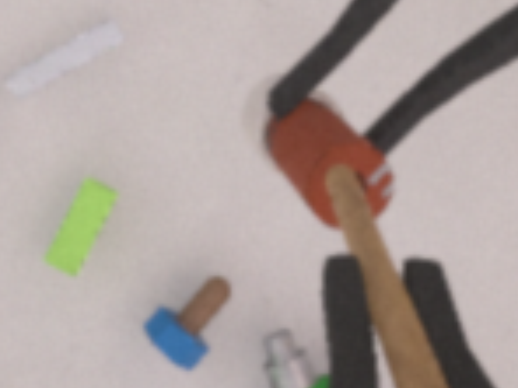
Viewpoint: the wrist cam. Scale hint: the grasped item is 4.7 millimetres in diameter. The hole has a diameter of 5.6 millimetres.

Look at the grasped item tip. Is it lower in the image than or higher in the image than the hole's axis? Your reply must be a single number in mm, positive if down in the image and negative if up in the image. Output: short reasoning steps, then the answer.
Tip at (340, 179), hole at (351, 187)
Gap along the axis ≈ 4.4 mm
Pushed straight in, it lands at (332, 170)
Its miss has a component of 18.6 px up in the image
Scale that way ≈ 6.08 px/mm
Offset = 18.6 / 6.08 = 3.1 mm
Final answer: -3.1
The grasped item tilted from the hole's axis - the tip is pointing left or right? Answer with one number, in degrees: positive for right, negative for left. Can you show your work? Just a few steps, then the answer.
Tip at (340, 179)
50 mm back along its center line: (400, 334)
If it were straight, that would be at (480, 332)
The difference has a component of 77.9 px left
At about 9.06 px/mm, that's 77.9 / 9.06 = 8.6 mm
Its tail end leans asin(8.6 / 50) = 10° that way, so its tip points right
Final answer: +10
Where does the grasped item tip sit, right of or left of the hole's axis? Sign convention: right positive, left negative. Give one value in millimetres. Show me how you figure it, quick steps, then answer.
Tip at (340, 179), hole at (351, 187)
Gap along the axis ≈ 4.4 mm
Pushed straight in, it lands at (332, 170)
Its miss has a component of 19.0 px left
Scale that way ≈ 6.13 px/mm
Offset = 19.0 / 6.13 = 3.1 mm
Final answer: -3.1
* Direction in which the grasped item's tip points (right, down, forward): [-0.01, -0.17, 0.99]
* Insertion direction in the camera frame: [-0.18, -0.17, 0.97]
